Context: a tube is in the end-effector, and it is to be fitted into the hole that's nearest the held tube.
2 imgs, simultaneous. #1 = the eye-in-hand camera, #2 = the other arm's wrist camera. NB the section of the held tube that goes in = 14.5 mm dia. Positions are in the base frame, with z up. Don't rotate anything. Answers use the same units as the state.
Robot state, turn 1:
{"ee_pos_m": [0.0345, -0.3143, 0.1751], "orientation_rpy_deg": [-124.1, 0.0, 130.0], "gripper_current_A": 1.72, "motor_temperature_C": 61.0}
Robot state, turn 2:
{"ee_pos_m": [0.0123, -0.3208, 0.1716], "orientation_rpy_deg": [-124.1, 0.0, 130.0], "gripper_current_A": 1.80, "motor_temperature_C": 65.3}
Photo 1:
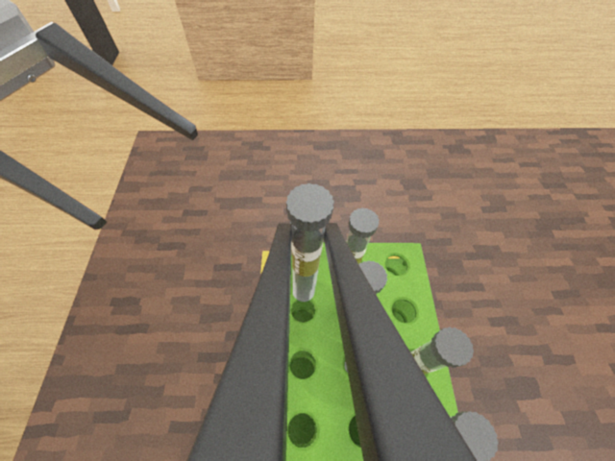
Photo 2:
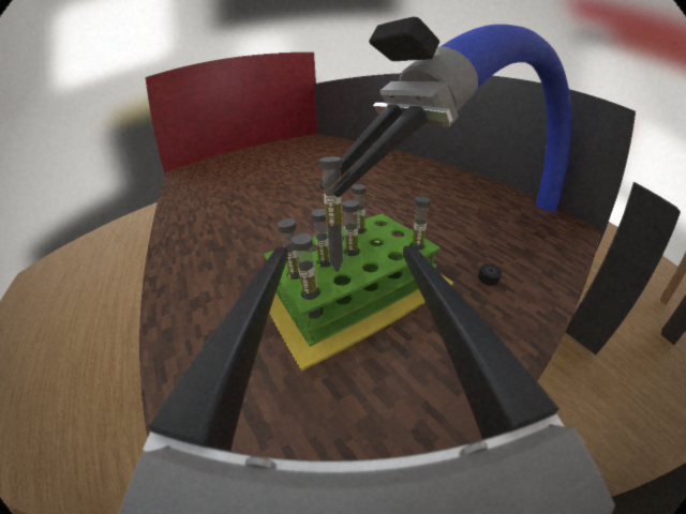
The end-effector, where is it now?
[0.0123, -0.3208, 0.1716]
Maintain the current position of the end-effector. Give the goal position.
[0.0123, -0.3208, 0.1716]
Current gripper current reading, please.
1.80 A
